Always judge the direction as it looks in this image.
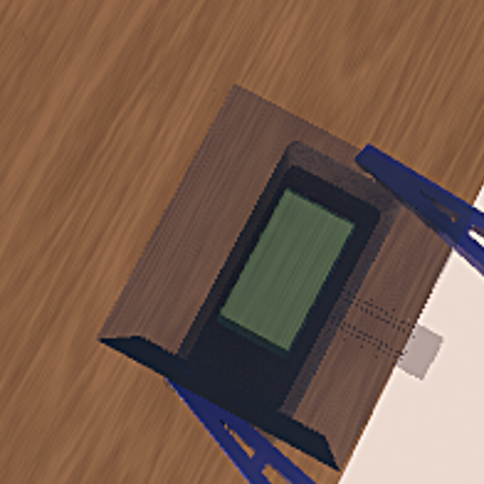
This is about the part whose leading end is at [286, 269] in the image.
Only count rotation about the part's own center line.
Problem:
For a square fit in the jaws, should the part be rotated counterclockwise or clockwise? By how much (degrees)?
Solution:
13° clockwise
